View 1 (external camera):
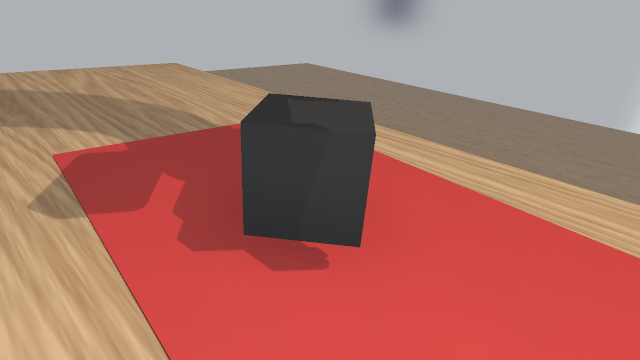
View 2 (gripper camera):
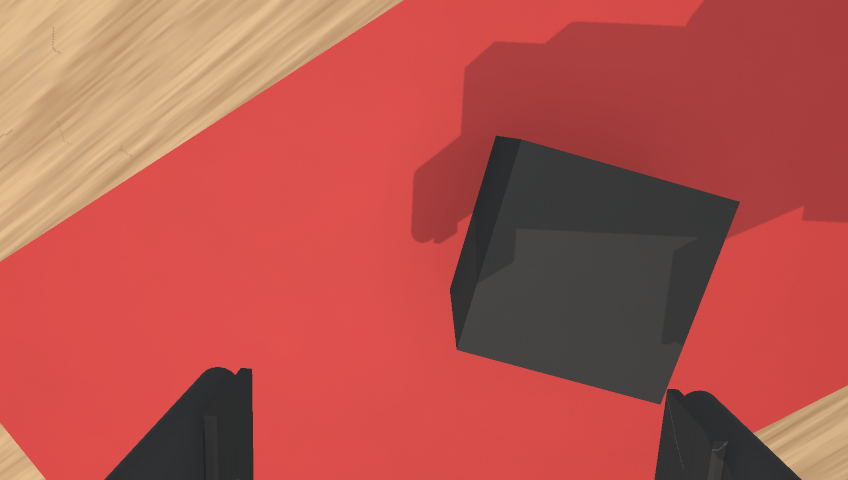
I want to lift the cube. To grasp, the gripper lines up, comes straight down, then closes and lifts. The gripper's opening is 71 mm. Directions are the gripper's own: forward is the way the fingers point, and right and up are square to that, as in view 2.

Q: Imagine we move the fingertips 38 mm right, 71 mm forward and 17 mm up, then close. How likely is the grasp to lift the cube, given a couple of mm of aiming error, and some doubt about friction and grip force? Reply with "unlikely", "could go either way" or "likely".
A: likely
